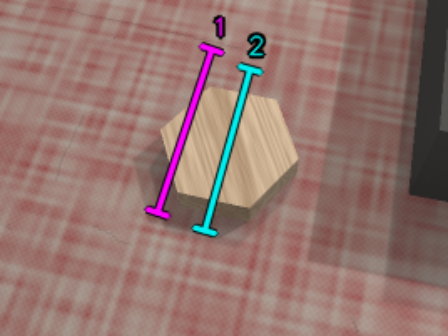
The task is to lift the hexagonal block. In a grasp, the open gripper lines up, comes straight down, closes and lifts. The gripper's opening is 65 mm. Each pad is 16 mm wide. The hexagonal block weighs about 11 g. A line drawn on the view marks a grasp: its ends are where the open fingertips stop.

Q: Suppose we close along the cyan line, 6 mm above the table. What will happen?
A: It's held firmly, and lifts cleanly.
